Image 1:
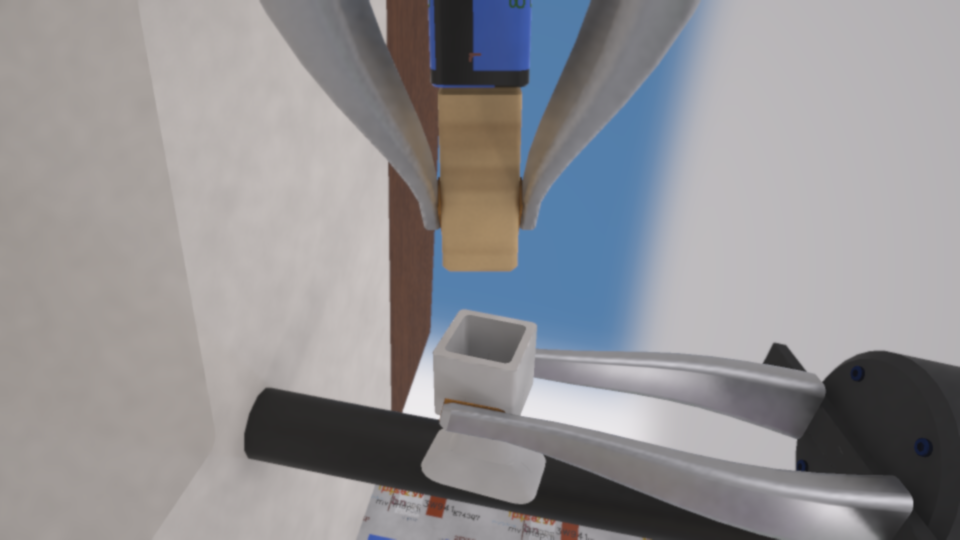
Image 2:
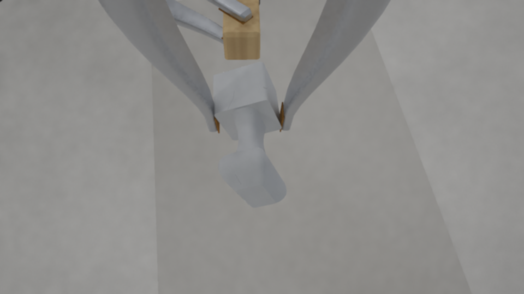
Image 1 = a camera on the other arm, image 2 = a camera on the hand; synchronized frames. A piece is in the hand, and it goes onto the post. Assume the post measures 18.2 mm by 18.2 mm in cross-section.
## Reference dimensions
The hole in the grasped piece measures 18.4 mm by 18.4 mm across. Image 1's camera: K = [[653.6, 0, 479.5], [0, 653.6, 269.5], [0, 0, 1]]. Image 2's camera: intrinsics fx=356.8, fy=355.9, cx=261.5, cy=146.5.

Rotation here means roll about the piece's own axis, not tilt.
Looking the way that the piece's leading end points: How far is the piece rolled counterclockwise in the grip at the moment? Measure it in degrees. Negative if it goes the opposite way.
+18.1

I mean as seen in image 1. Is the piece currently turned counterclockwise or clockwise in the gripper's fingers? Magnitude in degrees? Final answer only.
18.1° clockwise

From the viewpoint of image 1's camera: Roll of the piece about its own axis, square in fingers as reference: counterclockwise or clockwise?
Clockwise

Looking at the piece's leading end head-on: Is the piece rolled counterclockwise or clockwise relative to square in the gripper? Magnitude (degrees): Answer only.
18.1° clockwise
